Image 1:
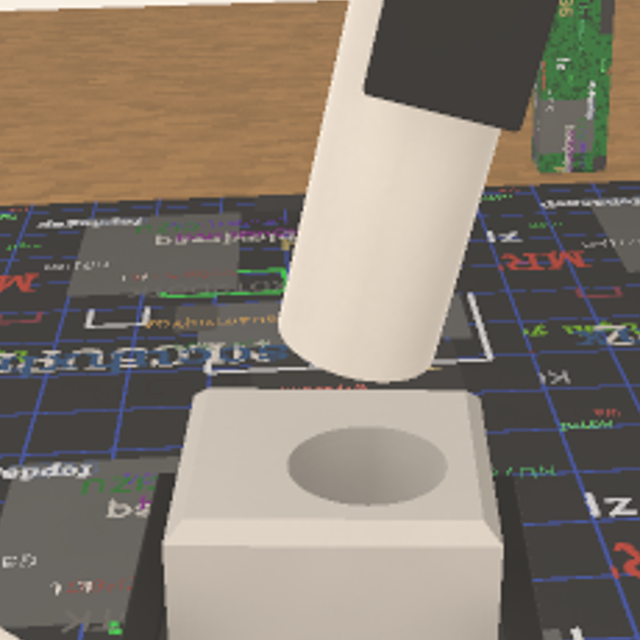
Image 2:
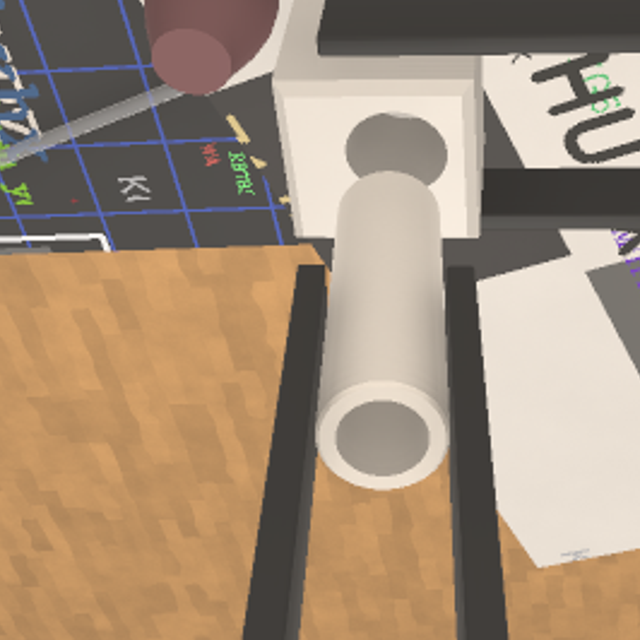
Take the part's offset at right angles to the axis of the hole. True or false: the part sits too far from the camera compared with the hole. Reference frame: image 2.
True
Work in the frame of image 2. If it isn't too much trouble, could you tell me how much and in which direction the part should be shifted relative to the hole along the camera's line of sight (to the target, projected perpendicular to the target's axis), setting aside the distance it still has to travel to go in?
1.1 mm toward the camera
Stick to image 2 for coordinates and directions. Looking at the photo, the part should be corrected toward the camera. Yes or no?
Yes
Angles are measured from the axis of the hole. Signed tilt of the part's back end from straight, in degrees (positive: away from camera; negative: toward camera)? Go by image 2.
-12.9°
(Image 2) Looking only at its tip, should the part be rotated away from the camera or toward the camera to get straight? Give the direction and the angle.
Toward the camera, 12.9°
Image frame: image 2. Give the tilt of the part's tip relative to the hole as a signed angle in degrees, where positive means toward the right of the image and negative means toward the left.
-2.9°
